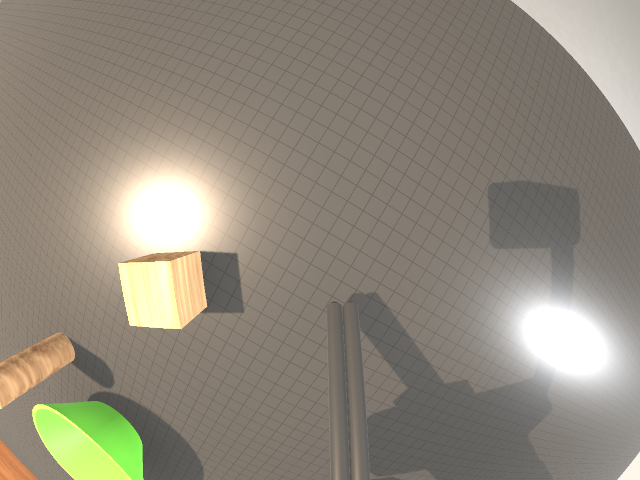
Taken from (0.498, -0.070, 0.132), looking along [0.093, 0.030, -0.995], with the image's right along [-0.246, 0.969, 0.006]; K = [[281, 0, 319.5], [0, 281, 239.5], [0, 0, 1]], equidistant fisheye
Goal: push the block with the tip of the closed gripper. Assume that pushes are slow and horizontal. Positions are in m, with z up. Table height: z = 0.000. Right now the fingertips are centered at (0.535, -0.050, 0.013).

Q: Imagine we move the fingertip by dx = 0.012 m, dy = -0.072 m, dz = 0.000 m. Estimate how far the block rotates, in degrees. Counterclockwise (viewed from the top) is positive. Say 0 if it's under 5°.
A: 0

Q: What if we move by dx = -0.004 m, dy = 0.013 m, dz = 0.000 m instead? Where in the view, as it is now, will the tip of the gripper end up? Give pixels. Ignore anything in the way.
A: (372, 304)

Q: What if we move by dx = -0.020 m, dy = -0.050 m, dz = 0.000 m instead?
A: (241, 234)

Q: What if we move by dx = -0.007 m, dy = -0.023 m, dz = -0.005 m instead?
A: (296, 275)

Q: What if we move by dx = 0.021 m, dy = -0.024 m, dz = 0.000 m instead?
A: (279, 334)

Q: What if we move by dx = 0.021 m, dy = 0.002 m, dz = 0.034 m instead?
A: (337, 388)

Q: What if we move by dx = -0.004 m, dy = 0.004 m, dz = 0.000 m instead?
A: (354, 298)
